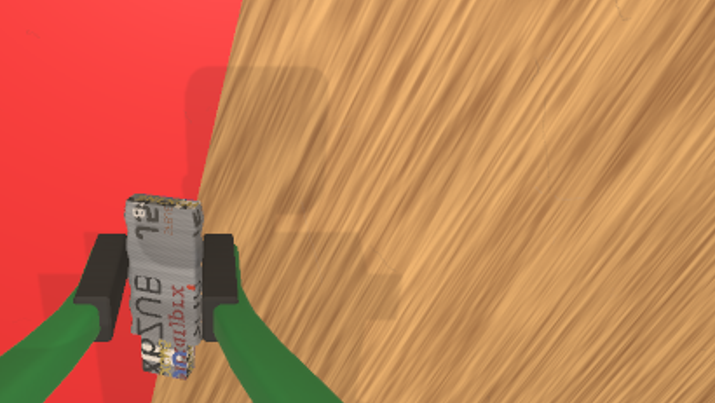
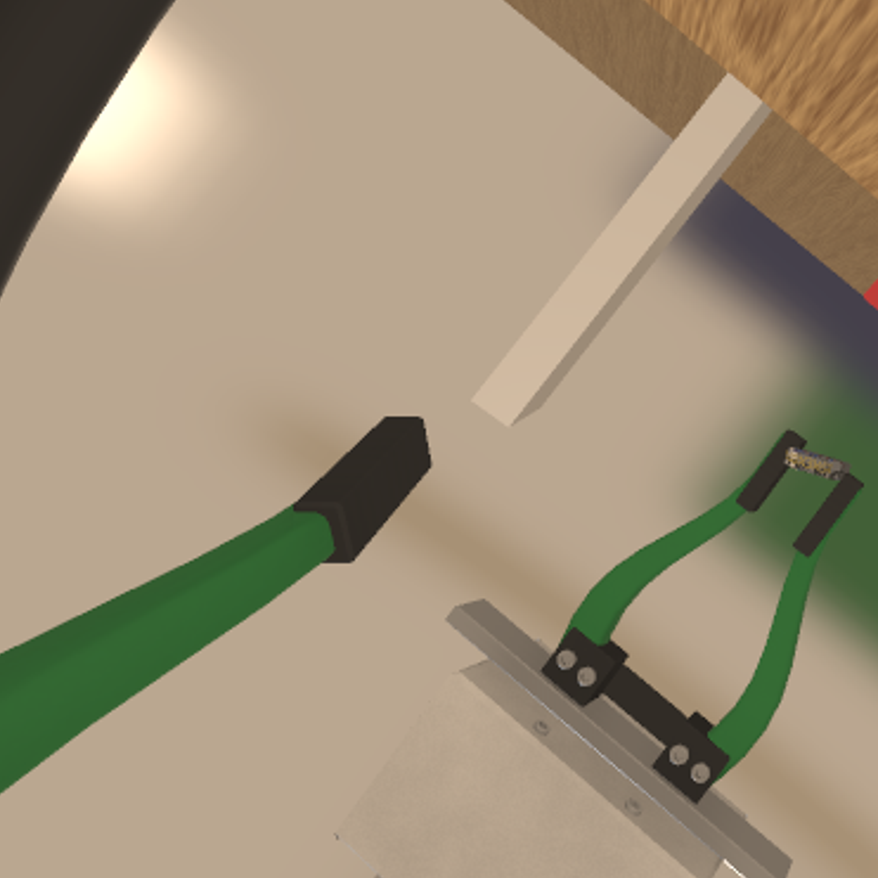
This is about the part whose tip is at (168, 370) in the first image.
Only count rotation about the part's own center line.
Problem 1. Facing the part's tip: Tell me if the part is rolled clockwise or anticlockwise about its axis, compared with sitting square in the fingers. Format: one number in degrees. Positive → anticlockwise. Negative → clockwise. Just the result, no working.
20.0
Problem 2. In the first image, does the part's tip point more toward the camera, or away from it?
Away
